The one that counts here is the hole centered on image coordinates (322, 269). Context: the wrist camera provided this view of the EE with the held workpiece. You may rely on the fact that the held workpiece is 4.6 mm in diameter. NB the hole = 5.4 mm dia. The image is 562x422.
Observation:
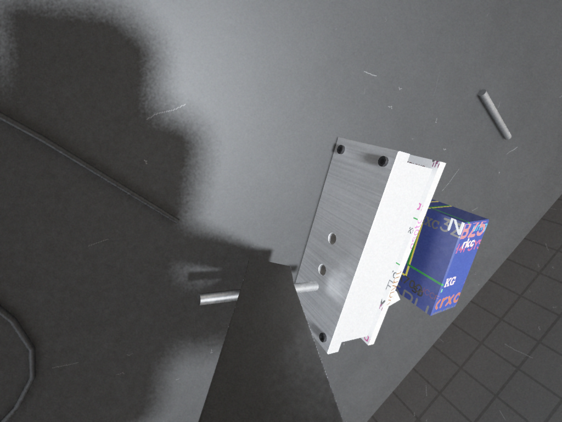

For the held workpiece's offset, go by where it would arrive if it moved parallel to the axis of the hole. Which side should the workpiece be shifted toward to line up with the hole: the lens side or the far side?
the lens side
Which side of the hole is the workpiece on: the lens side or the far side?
the far side
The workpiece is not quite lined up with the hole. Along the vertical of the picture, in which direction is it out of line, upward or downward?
Downward
